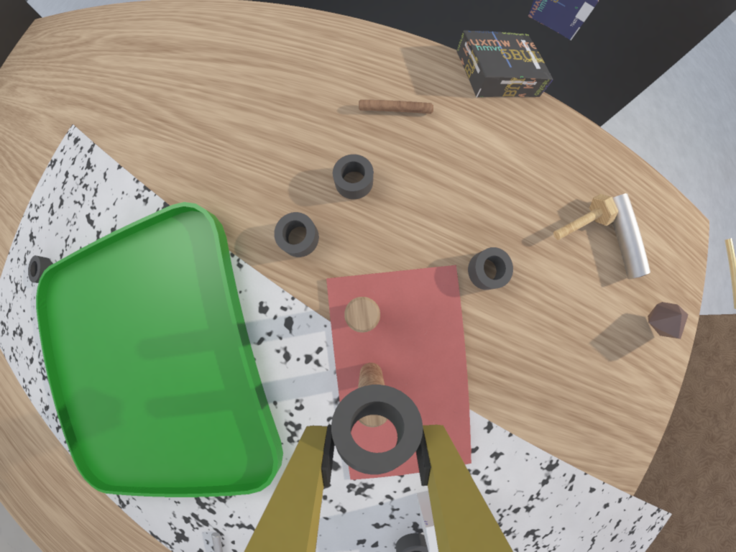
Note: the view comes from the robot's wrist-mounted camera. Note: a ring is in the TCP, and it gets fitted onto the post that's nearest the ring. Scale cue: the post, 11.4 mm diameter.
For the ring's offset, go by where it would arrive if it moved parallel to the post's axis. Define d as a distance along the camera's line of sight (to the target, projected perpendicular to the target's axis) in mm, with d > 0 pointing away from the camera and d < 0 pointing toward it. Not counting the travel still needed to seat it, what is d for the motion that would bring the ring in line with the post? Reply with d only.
-1.3
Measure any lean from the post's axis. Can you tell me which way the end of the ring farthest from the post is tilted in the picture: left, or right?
Right
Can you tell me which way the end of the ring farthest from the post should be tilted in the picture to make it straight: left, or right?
Left
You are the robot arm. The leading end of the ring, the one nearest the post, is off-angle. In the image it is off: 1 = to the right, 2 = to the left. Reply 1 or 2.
2
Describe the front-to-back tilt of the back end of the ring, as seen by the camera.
Leaning toward the camera
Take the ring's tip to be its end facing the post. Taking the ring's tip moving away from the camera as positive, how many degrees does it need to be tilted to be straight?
-32.6°
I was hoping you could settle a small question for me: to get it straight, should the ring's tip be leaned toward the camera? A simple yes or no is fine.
Yes
